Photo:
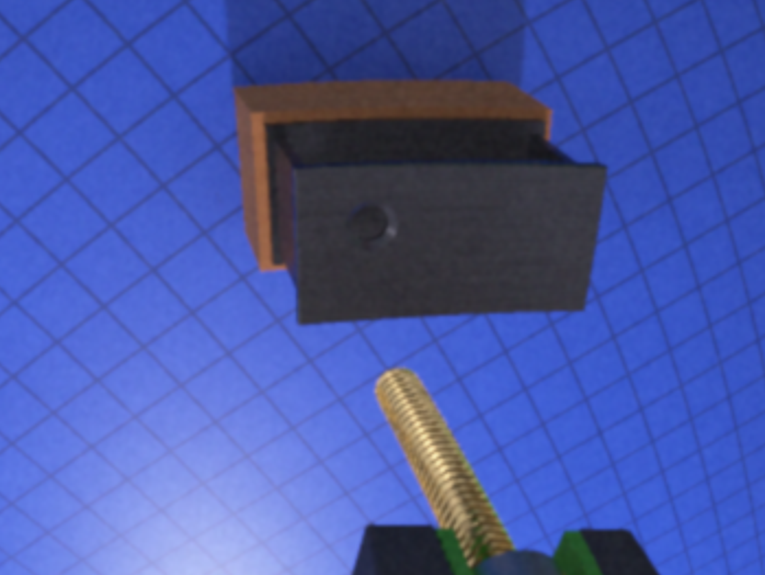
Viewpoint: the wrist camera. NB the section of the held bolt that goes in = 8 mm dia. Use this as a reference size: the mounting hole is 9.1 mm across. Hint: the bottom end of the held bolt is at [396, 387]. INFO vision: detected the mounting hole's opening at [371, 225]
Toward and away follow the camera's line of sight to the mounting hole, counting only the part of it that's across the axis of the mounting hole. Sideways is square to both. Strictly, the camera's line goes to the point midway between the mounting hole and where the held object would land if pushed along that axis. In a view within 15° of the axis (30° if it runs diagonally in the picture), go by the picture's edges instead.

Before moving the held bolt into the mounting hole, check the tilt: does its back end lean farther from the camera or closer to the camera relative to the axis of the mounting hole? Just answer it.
Closer
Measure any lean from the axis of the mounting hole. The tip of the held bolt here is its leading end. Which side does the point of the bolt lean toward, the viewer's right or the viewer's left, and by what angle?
The viewer's left, 2.0°
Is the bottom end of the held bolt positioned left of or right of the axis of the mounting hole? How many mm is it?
Left, 12 mm
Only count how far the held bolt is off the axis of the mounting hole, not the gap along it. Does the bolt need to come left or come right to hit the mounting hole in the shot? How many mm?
Right, 12 mm
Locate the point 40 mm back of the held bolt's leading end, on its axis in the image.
[481, 545]
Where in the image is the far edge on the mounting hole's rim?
[380, 240]
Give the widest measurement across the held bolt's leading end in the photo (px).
46 px
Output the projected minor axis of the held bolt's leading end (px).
39 px
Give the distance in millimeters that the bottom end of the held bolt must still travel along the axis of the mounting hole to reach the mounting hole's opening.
68 mm
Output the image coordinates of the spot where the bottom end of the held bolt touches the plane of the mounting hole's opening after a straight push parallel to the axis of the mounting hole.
[308, 222]
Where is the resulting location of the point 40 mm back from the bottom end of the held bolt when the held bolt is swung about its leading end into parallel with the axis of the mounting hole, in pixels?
[477, 562]
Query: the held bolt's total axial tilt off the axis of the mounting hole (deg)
4.1°
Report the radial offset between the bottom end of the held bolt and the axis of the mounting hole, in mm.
15 mm
